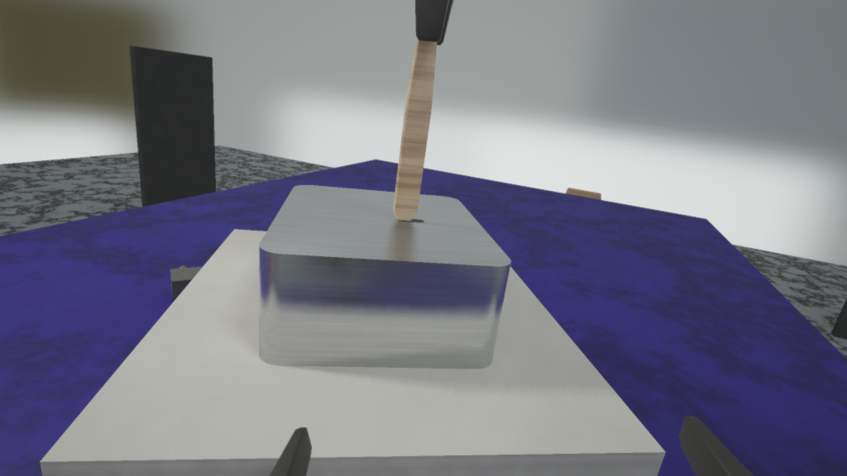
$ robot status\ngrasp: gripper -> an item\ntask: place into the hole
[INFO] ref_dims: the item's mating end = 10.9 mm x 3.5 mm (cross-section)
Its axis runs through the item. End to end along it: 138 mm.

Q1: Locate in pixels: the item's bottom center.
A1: [404, 219]
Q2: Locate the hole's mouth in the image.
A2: [411, 220]
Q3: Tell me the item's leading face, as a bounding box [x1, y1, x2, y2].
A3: [396, 218, 411, 220]
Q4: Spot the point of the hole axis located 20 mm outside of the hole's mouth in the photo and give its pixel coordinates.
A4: [416, 177]
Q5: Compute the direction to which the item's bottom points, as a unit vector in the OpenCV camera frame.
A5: [-0.13, 0.88, 0.46]
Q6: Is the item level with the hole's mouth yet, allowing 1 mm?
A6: Yes
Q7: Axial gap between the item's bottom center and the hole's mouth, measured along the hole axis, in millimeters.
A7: 0.3 mm
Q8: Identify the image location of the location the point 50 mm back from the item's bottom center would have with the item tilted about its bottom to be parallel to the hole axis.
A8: [416, 104]
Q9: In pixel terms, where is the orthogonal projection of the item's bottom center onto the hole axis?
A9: [411, 219]
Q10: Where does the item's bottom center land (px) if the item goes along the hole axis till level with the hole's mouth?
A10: [404, 220]
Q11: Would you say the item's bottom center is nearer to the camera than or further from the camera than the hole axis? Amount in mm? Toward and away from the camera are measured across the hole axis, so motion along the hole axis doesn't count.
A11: Nearer, 0.7 mm
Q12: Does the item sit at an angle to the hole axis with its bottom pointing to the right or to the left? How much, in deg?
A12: Left, 1 degree
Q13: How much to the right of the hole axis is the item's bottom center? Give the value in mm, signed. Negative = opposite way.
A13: -3.2
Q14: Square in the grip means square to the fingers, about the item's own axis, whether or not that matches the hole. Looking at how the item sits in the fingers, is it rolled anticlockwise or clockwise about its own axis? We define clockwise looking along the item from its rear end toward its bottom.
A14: Anticlockwise
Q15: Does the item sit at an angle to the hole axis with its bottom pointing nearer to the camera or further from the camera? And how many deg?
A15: Further, 10 degrees
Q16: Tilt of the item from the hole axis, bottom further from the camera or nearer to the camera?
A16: Further
